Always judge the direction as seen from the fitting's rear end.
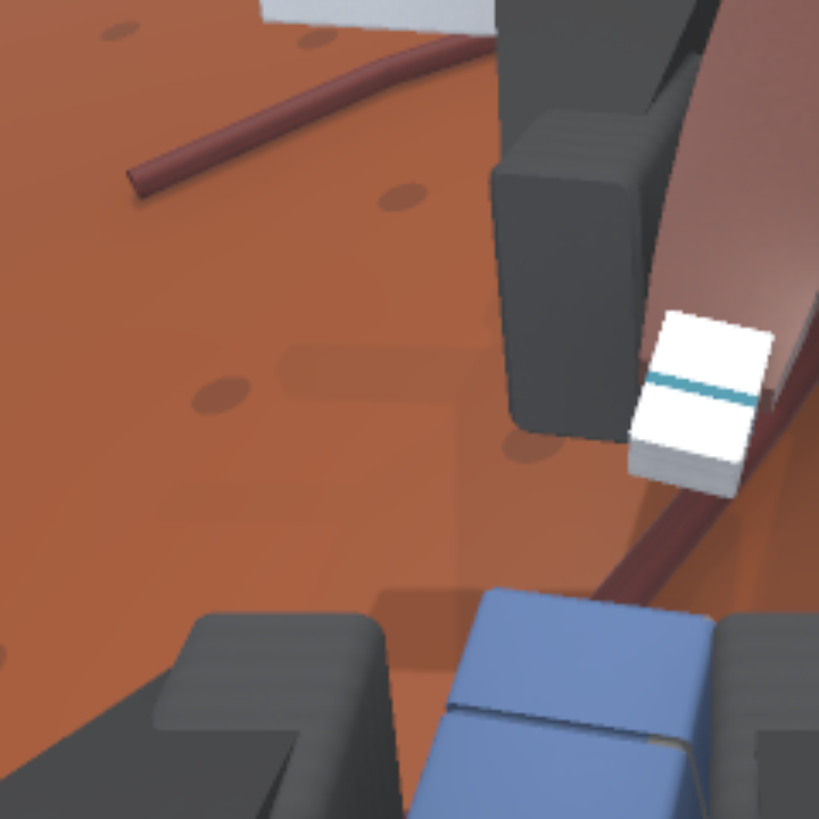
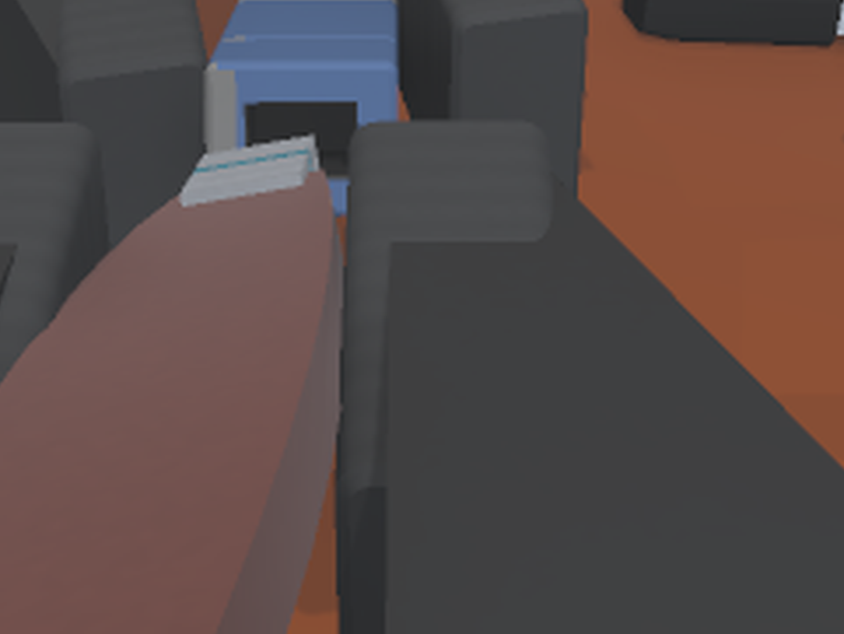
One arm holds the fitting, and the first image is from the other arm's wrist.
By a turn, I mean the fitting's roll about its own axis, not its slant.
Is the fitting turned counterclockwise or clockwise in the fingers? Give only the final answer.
Counterclockwise
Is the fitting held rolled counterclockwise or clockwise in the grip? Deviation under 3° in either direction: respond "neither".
Counterclockwise
